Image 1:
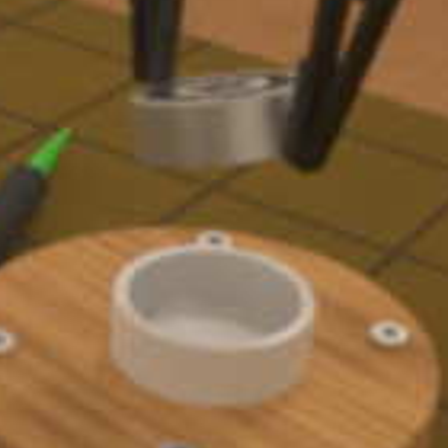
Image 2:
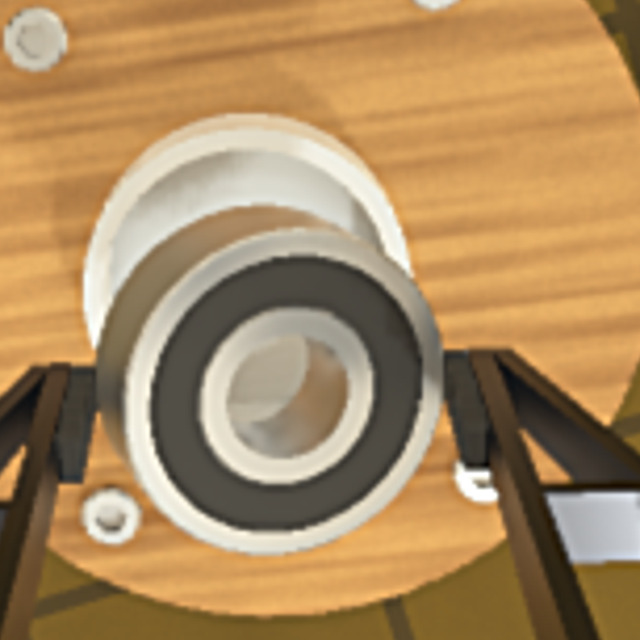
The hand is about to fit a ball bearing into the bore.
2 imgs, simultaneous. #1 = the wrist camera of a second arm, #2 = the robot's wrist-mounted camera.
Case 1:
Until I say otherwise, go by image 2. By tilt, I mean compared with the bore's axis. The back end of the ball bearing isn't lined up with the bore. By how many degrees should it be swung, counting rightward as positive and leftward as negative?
-19.0°
